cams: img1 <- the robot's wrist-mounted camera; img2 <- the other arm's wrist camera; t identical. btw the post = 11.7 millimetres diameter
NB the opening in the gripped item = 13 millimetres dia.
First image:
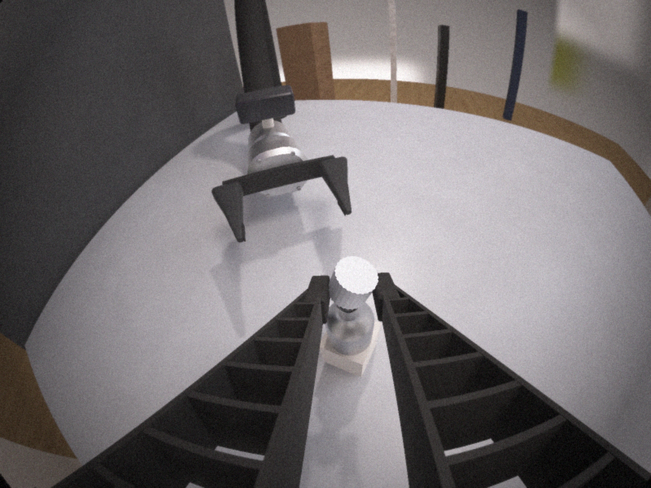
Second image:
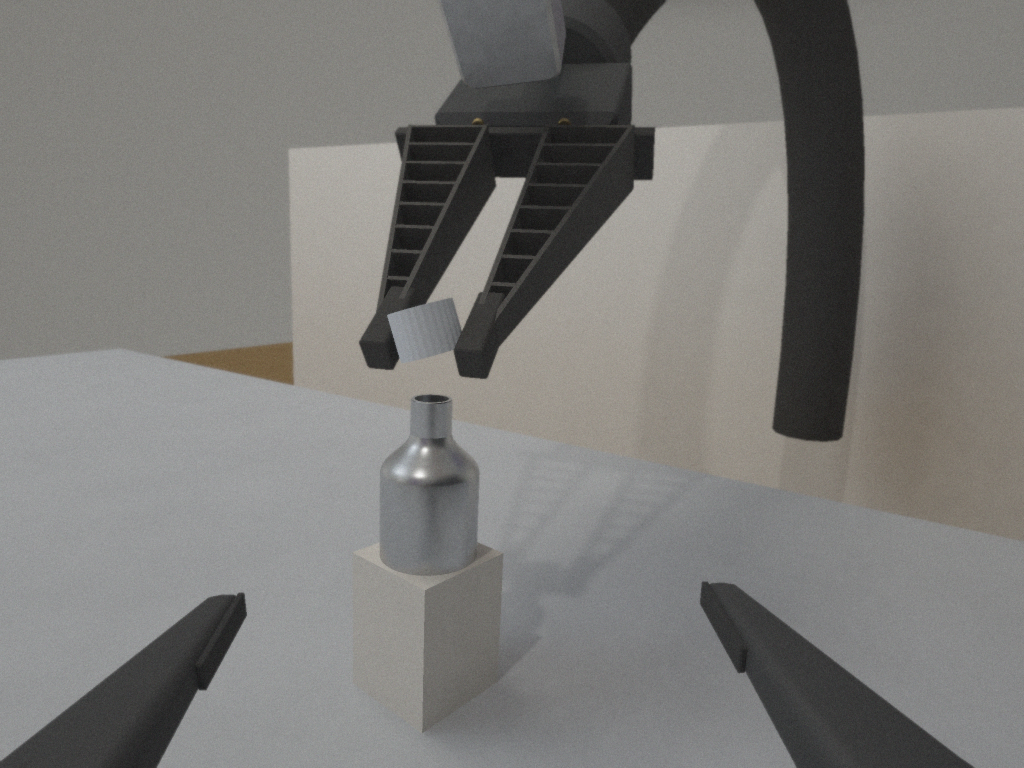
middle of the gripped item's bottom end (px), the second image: (433, 354)
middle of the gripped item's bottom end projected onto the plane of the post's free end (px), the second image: (432, 397)
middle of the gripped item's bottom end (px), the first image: (347, 291)
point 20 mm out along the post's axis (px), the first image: (347, 280)
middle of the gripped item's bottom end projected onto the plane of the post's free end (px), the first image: (348, 303)
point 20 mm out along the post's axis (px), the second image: (433, 327)
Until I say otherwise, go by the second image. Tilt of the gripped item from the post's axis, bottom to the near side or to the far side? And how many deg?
6 deg to the near side
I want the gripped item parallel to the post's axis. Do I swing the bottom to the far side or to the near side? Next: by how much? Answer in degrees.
6 deg to the far side
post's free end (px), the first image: (348, 302)
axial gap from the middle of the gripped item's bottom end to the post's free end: 12.4 mm
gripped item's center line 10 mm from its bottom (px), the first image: (354, 279)
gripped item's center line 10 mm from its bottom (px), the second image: (423, 319)
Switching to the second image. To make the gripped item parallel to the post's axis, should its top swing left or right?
right
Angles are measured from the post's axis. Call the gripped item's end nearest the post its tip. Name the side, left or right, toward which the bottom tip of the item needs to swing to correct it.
left
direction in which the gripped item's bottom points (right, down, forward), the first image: [-0.21, 0.66, 0.72]
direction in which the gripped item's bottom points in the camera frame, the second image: [0.26, 0.96, 0.12]
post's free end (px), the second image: (431, 398)
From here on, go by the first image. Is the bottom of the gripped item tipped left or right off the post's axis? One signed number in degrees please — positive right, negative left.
-18
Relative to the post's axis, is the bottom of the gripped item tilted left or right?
left
